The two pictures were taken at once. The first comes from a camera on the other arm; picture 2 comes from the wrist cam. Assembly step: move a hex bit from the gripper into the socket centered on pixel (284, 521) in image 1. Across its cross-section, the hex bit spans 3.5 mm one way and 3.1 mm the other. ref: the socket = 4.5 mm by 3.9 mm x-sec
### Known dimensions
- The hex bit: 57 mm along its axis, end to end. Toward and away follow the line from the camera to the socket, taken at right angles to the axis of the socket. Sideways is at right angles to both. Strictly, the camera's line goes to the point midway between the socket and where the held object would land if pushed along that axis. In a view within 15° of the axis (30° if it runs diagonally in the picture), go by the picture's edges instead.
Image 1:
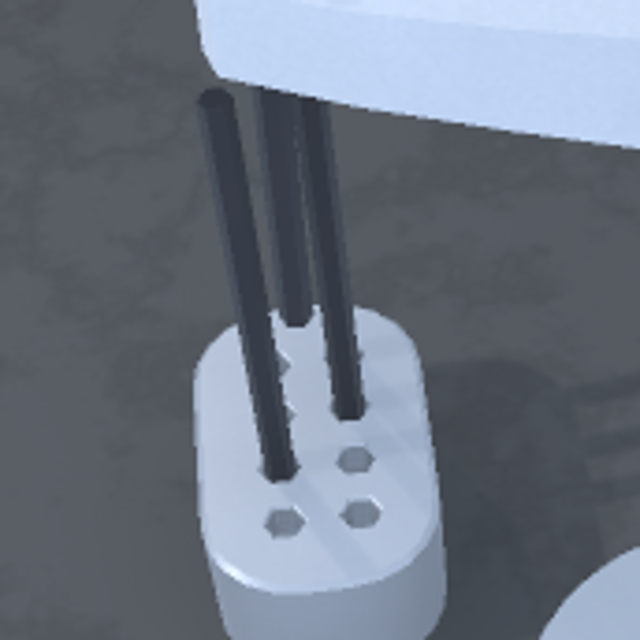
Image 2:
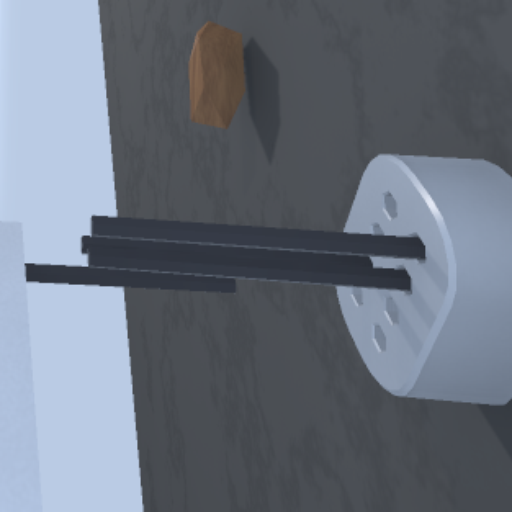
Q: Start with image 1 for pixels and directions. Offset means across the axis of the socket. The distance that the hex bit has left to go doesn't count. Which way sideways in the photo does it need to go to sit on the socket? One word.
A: left
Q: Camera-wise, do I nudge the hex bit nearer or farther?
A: nearer
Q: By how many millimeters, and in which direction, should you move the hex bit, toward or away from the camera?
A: 5.8 mm toward the camera
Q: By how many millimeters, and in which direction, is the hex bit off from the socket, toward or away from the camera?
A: 5.8 mm away from the camera
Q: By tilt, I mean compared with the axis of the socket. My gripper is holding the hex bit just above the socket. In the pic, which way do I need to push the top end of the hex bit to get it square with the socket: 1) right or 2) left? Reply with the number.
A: 2
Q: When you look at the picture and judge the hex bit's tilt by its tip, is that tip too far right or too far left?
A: The tip is too far left.
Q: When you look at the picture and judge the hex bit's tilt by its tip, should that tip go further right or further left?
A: The tip should go further right.
